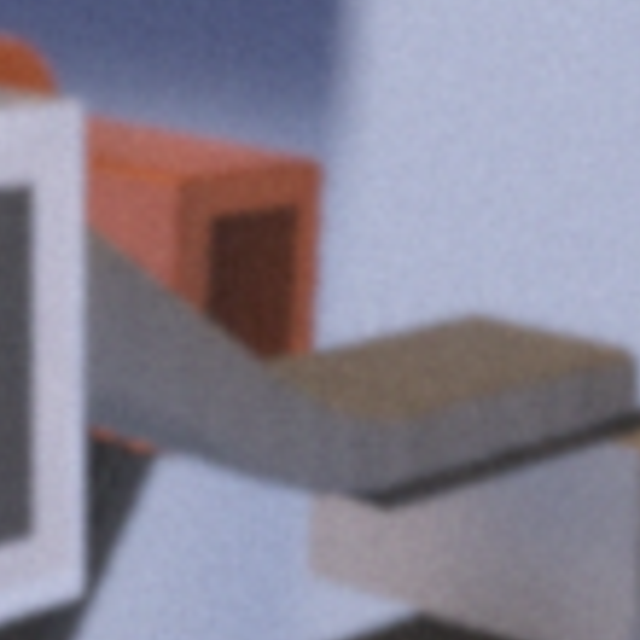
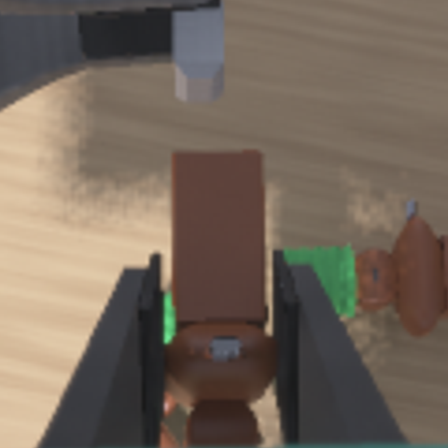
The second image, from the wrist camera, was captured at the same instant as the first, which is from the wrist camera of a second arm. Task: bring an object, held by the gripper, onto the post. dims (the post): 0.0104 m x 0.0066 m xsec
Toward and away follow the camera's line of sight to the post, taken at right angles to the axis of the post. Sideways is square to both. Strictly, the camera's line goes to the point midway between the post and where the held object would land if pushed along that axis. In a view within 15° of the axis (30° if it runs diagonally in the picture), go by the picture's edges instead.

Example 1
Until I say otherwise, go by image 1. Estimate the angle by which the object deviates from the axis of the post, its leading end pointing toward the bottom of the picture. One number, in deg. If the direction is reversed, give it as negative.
2

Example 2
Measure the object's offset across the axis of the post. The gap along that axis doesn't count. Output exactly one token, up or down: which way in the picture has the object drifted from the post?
up

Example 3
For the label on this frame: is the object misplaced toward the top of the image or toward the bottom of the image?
Top

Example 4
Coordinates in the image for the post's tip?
(330, 459)

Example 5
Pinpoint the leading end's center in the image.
(250, 304)

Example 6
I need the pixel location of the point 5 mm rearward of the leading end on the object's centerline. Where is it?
(191, 289)

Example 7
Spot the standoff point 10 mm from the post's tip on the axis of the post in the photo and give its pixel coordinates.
(203, 426)

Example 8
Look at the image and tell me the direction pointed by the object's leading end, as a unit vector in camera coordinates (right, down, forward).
[0.79, 0.04, -0.61]

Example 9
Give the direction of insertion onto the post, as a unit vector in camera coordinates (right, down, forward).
[0.79, 0.01, -0.61]

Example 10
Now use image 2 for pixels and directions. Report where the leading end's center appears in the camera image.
(215, 170)

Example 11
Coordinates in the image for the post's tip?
(199, 90)

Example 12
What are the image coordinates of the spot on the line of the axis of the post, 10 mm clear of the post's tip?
(200, 160)

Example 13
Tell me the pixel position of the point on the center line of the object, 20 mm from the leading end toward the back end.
(218, 311)

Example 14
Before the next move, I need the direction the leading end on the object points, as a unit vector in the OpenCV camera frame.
[-0.02, -0.97, 0.22]

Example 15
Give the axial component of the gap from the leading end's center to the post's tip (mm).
9

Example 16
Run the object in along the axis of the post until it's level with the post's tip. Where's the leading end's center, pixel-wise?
(214, 112)

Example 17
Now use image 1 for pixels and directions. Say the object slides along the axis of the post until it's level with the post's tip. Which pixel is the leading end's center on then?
(361, 327)

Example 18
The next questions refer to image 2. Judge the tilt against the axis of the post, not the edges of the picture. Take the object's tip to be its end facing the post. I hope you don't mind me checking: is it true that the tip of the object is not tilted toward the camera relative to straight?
No

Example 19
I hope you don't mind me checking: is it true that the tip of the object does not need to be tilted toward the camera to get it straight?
Yes
